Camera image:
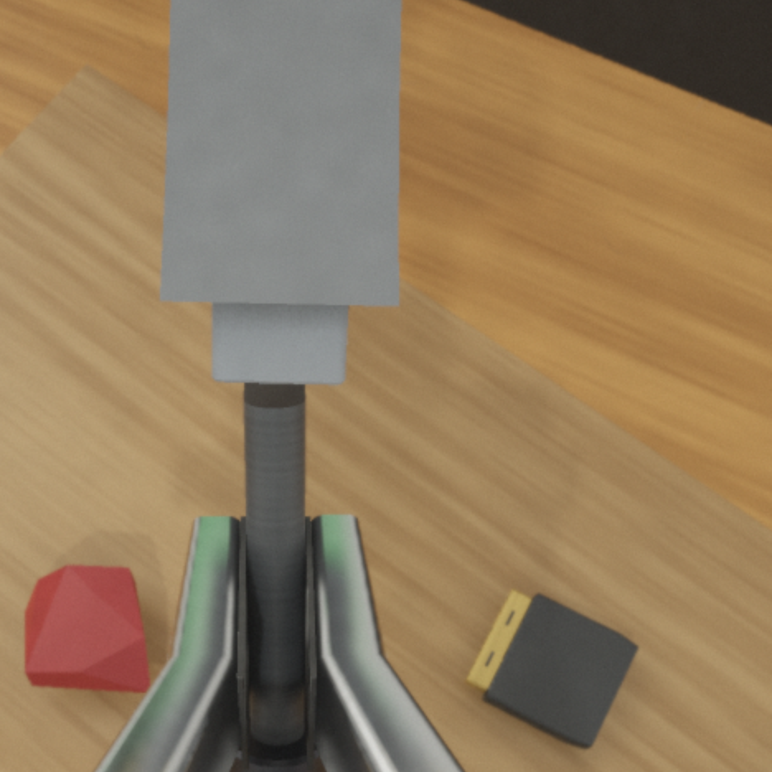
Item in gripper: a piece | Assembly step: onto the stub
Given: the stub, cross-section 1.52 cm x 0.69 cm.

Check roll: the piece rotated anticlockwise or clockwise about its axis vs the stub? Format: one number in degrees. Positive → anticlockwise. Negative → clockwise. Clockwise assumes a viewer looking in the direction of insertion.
-2
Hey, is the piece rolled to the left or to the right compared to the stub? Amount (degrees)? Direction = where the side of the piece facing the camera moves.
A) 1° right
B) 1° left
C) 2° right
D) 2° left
D
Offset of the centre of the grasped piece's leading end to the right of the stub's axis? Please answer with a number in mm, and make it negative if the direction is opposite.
0.7
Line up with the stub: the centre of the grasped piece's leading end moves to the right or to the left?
Left
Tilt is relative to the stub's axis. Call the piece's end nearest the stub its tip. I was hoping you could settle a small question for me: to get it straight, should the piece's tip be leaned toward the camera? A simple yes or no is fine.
No
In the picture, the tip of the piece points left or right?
left
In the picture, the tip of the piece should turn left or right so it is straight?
right
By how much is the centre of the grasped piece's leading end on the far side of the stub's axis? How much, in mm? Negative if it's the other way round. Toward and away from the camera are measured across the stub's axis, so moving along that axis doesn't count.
-10.5
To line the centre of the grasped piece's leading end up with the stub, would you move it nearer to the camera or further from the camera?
Further
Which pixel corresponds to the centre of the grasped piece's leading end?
(280, 358)
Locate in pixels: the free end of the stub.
(274, 387)
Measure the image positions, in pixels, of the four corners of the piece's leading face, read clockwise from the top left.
(226, 334), (339, 337), (345, 385), (211, 382)
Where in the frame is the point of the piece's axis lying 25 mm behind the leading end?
(286, 87)
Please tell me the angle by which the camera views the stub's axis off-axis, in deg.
73°
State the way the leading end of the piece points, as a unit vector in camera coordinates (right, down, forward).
[-0.01, 0.90, 0.43]
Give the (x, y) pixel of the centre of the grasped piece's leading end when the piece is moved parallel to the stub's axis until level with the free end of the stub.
(281, 417)
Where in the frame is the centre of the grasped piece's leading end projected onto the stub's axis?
(273, 332)
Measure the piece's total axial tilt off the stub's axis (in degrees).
3°
